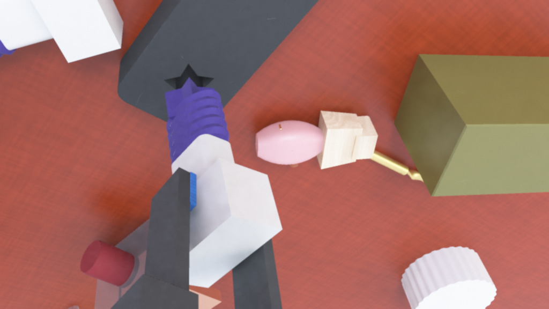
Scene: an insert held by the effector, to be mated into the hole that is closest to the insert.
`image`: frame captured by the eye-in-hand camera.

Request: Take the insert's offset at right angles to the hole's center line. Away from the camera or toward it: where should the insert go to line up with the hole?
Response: Away from it
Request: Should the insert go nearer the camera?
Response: No
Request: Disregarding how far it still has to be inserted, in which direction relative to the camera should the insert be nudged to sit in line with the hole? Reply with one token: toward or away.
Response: away
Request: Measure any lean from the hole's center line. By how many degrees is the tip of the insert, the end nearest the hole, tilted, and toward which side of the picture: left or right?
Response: 4° to the left
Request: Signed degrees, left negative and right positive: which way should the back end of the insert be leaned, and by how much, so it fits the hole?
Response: -4°
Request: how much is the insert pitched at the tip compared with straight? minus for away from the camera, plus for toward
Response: +7°
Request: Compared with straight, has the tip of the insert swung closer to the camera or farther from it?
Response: closer
